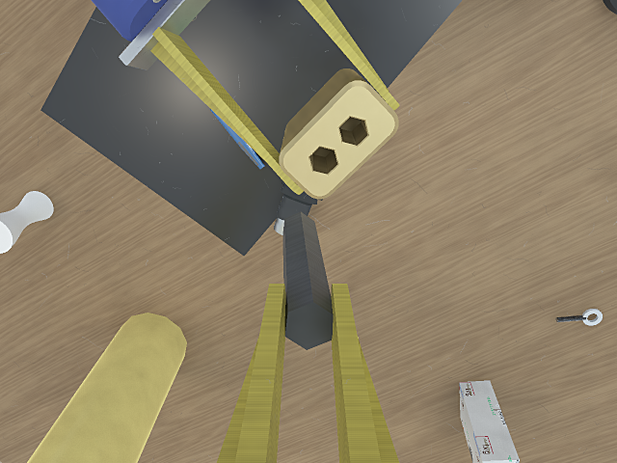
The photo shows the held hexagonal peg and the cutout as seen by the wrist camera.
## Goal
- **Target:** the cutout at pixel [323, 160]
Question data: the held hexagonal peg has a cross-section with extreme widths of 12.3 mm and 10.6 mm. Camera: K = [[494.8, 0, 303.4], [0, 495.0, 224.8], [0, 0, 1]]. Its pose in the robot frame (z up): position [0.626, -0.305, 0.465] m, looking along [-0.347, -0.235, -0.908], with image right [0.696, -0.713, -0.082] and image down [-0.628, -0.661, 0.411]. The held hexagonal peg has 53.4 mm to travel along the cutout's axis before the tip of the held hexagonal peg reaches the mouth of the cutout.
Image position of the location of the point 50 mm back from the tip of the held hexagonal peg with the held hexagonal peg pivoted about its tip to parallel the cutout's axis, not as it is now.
(295, 301)
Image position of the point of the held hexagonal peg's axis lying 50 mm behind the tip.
(306, 292)
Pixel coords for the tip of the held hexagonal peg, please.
(298, 228)
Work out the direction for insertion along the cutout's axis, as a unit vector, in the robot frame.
[-0.08, 0.02, -1.00]
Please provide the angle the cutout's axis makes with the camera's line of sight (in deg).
14.5°
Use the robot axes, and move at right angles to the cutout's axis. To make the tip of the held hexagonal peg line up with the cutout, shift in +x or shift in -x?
+x
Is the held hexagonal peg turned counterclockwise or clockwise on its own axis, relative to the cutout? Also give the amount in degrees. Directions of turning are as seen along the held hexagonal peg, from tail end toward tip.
Clockwise, 22.3°
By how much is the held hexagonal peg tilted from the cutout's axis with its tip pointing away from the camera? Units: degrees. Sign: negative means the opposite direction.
2.8
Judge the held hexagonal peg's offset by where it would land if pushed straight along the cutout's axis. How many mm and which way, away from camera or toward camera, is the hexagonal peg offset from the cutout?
10.2 mm away from the camera.
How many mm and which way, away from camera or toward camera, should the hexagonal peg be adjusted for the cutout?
10.2 mm toward the camera.
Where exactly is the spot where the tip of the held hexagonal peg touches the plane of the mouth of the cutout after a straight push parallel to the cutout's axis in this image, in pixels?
(300, 183)
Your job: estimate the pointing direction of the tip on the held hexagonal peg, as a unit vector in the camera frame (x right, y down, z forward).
[-0.05, -0.32, 0.95]
